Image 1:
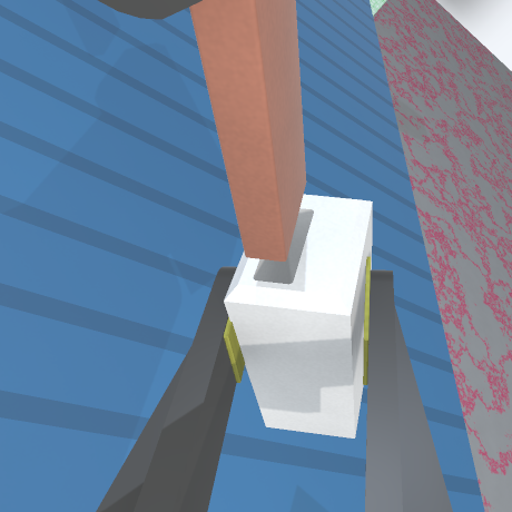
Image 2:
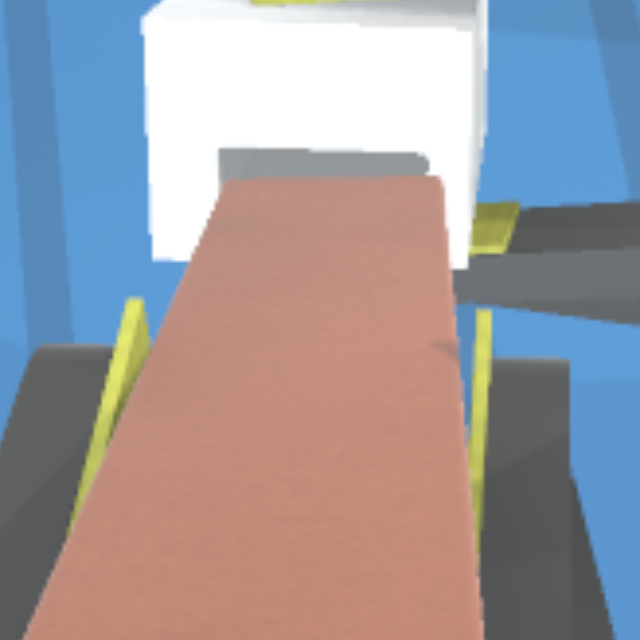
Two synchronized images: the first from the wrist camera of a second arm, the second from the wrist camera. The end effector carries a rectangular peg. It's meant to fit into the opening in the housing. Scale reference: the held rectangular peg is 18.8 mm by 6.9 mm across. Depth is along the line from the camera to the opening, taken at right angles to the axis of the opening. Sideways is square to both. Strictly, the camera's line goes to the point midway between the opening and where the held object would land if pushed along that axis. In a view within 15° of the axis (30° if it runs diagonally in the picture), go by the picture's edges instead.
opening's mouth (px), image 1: (285, 242)
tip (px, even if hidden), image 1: (277, 217)
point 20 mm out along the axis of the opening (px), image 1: (271, 160)
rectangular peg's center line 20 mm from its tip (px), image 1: (266, 128)
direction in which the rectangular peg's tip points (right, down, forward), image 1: [-0.07, 0.62, 0.78]
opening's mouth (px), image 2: (322, 188)
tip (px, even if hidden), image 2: (335, 215)
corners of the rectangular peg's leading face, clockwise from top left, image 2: (228, 182), (438, 179), (439, 246), (232, 250)
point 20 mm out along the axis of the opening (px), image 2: (293, 256)
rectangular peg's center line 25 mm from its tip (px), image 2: (322, 294)
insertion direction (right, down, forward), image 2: [-0.04, -0.33, 0.94]
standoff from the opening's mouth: 8.8 mm
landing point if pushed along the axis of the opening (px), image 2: (346, 187)
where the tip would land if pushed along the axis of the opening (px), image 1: (283, 251)
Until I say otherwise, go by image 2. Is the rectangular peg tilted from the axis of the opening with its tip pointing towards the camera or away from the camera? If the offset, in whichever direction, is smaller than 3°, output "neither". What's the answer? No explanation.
away
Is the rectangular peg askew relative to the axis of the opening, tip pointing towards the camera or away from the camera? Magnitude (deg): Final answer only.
4.6° away
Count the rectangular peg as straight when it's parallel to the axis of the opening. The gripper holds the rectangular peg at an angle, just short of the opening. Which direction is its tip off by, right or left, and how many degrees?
Left, 2.7 degrees
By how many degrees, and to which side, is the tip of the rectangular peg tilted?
2.7° to the left
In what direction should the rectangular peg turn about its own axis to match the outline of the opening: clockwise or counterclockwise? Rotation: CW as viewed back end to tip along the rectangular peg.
clockwise
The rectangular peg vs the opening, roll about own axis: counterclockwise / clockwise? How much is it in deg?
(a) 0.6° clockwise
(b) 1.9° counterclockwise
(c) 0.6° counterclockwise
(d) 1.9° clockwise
b
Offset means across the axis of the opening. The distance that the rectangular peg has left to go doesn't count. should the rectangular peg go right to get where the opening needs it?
no
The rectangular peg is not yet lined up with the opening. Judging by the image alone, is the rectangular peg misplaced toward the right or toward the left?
Toward the right
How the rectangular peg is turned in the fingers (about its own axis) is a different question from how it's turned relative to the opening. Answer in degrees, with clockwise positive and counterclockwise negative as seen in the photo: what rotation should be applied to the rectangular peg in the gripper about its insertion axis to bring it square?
+2.0°
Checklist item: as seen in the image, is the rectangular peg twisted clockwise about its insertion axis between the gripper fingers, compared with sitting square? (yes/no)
No
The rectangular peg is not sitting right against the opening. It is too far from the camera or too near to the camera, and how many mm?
Too near to the camera, by 0.9 mm.
